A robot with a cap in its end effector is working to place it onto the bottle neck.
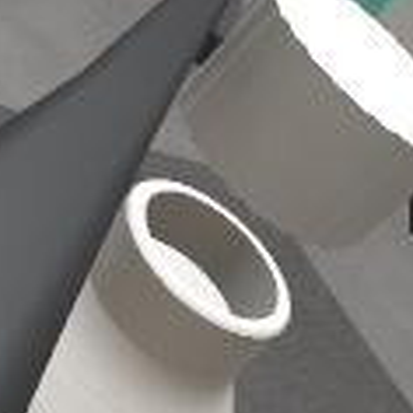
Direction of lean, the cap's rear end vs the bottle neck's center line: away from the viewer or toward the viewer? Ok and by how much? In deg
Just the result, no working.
toward, 5.6°

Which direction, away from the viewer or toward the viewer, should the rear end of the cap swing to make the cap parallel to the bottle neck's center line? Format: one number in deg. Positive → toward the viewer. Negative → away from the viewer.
-5.6
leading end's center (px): (275, 150)
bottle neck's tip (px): (213, 252)
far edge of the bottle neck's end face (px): (240, 222)
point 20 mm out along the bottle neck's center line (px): (286, 176)
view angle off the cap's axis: 64.9°
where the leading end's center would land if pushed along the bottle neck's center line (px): (194, 237)
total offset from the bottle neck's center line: 4 mm
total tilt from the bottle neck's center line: 5.9°
